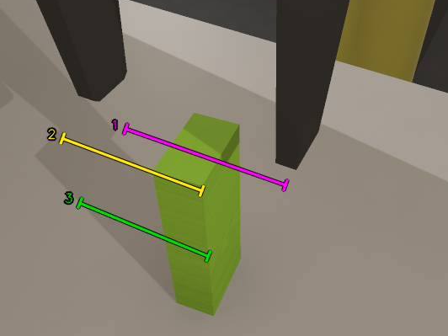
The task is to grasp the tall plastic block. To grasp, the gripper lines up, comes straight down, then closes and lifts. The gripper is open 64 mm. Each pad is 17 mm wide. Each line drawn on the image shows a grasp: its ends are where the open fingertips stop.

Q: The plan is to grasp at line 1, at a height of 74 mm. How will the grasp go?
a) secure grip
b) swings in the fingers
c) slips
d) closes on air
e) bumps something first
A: a
